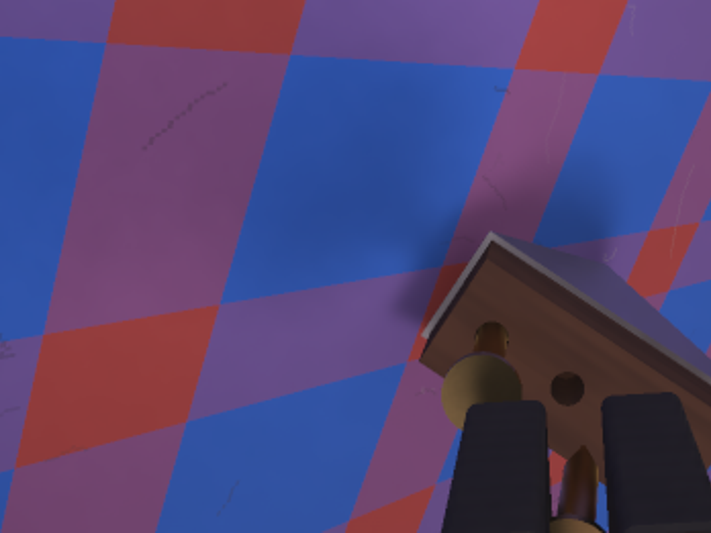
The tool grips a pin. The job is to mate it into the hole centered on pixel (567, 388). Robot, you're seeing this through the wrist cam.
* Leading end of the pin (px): x=583, y=447
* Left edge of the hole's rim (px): x=550, y=390
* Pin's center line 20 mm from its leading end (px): x=575, y=525
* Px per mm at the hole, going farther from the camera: 6.2
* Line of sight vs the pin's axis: 25°
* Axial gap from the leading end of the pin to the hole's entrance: 8 mm

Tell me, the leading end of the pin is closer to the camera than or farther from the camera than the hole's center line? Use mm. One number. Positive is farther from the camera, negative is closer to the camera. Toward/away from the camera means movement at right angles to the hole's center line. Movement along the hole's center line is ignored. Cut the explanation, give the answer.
5

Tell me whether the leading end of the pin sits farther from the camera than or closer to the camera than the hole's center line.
Farther

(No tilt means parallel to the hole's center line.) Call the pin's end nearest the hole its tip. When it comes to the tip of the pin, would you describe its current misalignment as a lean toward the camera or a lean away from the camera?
Away

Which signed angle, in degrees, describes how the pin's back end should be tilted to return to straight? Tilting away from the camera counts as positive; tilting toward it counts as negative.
+4°

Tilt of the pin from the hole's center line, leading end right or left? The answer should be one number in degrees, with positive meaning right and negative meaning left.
6

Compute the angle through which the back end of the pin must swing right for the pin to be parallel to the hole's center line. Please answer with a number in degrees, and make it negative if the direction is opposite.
6
